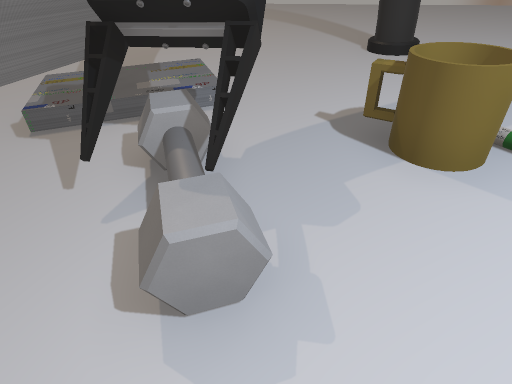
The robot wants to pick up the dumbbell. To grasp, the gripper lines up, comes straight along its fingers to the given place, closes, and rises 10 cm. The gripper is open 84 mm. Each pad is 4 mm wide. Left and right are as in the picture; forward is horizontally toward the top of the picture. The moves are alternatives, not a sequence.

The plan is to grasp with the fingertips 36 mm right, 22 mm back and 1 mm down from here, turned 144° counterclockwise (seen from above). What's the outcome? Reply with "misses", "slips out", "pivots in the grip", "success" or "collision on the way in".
collision on the way in

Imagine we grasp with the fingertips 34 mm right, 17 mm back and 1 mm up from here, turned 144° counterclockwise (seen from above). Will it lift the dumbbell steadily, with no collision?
No.

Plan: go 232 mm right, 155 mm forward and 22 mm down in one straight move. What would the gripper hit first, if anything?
The dumbbell
